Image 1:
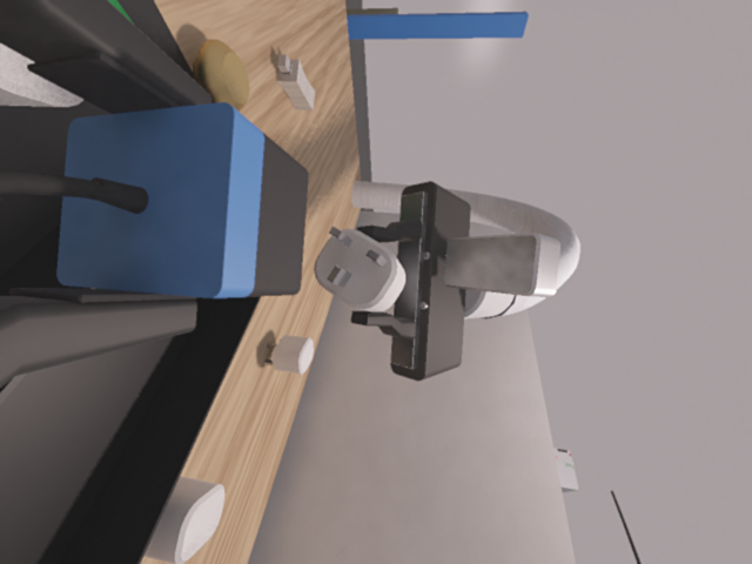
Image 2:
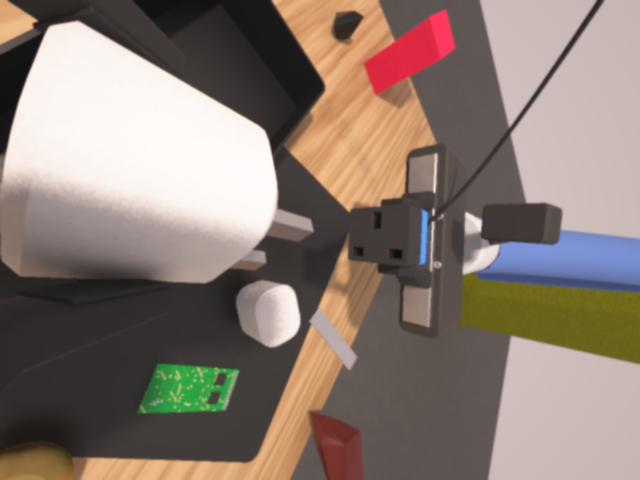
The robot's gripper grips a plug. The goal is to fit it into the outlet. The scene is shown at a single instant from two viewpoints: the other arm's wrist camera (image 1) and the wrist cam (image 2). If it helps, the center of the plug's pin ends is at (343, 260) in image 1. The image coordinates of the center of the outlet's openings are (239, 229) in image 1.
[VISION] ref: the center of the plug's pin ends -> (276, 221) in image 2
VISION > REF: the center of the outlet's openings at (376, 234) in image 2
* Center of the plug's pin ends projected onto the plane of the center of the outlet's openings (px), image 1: (245, 232)
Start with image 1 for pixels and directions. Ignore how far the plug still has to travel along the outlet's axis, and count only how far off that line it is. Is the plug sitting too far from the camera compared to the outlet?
No
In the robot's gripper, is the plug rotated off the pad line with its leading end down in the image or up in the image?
Up
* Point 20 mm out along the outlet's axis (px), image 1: (284, 242)
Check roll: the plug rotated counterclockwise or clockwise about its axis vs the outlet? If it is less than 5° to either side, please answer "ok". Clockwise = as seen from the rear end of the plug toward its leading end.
Counterclockwise
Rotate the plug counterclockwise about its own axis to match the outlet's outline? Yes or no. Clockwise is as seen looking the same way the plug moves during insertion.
No
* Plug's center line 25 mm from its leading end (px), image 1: (358, 270)
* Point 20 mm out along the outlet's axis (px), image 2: (354, 232)
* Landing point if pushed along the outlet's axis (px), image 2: (379, 233)
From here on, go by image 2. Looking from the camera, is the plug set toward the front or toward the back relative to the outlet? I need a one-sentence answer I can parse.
It is set toward the front.
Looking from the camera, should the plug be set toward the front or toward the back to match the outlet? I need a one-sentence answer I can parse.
It should be set toward the back.
